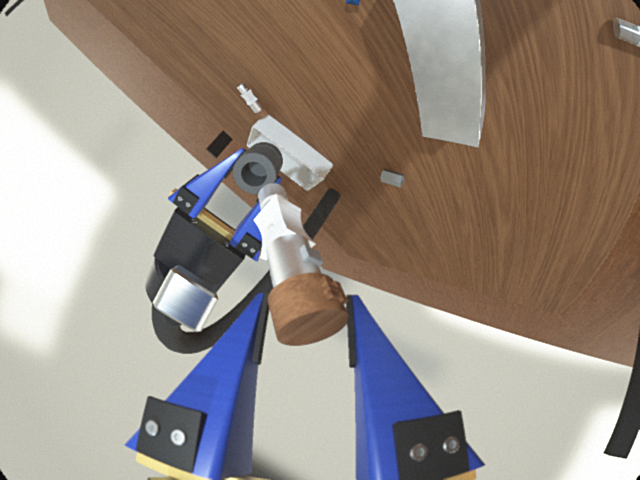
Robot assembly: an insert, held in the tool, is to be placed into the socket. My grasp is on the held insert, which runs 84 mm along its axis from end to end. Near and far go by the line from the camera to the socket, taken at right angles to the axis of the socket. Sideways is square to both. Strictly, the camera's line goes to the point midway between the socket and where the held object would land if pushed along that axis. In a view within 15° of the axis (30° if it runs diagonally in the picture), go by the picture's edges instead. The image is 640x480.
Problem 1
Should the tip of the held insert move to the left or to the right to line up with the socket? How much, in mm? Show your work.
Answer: Leading end at x=271, y=194, socket at x=253, y=174
Gap along the axis ≈ 22.6 mm
Pushed straight in, it lands at x=278, y=179
Its miss has a component of 23.9 px to the right
Scale that way ≈ 1.5 px/mm
Offset = 23.9 / 1.5 = 15.9 mm
Final answer: 15.9 mm left
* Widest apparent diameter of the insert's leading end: 26 px
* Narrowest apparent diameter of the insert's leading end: 21 px
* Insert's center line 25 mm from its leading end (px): x=279, y=221
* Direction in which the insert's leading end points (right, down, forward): [-0.31, -0.68, 0.67]
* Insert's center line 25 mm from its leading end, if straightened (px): x=262, y=216
